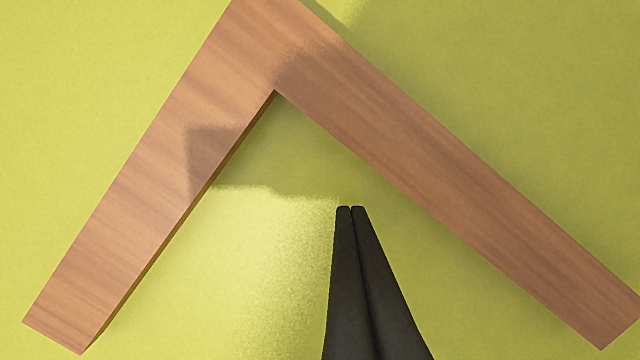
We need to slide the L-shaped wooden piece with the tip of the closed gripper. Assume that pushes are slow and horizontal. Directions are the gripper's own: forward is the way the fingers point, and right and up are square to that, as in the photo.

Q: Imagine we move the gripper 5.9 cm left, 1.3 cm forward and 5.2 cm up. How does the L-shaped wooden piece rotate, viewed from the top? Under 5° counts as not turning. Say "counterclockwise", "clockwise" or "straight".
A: straight
